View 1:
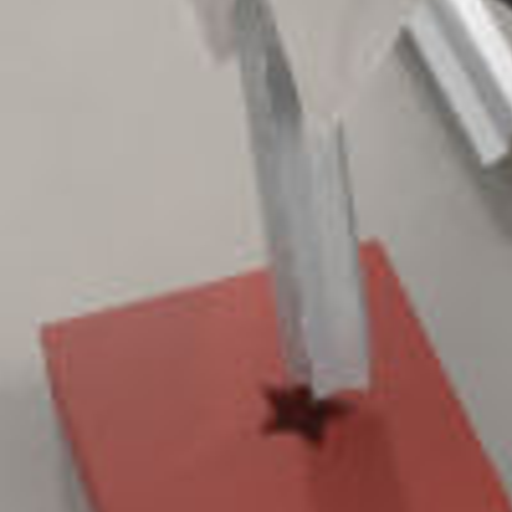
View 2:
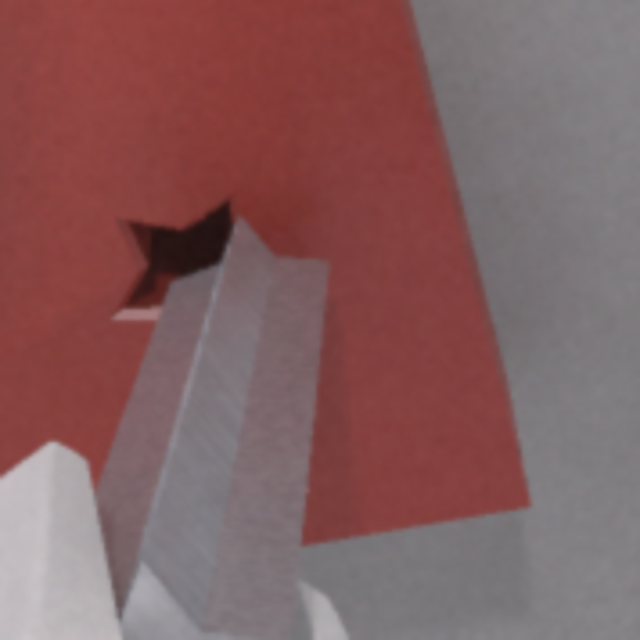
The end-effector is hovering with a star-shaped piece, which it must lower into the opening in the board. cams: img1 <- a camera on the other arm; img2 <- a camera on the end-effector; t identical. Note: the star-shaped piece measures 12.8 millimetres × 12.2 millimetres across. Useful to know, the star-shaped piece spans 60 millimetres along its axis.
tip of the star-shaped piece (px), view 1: [334, 377]
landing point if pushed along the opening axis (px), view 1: [335, 398]
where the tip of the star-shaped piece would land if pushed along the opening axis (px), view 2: [254, 263]
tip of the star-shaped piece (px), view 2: [254, 297]
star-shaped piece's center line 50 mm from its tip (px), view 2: [188, 599]
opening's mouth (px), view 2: [196, 275]
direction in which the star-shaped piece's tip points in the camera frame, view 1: [0.12, 0.83, 0.55]

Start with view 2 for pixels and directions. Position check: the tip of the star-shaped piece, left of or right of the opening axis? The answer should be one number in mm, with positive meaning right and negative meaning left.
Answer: 4.7

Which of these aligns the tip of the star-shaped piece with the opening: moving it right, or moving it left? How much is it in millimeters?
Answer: left, 4.7 mm
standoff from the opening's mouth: 4.5 mm

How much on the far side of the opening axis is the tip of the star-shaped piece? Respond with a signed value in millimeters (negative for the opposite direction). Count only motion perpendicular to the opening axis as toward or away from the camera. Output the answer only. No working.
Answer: -1.5

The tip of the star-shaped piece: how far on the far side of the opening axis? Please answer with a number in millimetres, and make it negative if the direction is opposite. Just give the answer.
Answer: -1.5
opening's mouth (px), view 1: [303, 408]
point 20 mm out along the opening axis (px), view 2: [188, 442]

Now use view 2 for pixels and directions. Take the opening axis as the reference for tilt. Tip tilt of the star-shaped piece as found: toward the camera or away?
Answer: As found, the tip is tilted 18° away from the camera.

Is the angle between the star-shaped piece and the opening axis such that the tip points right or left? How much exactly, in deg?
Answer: right, 4 deg

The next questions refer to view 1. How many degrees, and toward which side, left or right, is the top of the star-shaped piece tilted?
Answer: 4 degrees, left
